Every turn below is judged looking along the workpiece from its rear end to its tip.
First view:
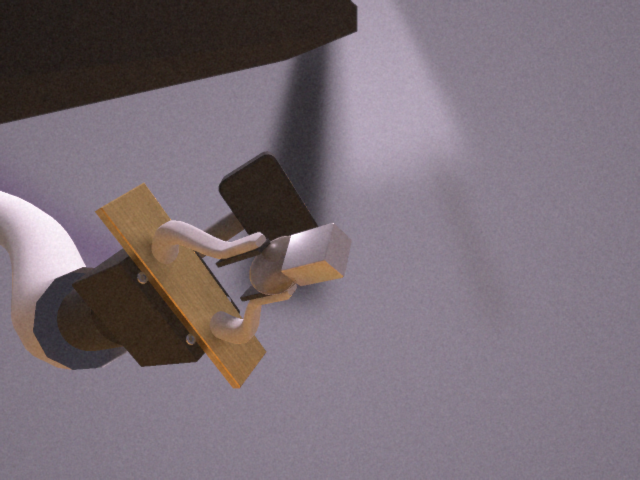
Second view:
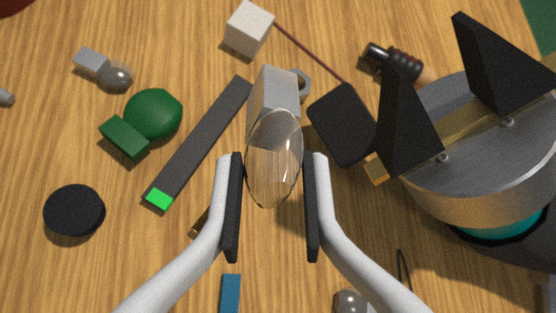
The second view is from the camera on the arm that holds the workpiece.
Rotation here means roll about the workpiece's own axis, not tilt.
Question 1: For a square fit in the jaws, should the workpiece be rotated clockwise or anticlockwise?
anticlockwise

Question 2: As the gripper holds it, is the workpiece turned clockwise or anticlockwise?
clockwise
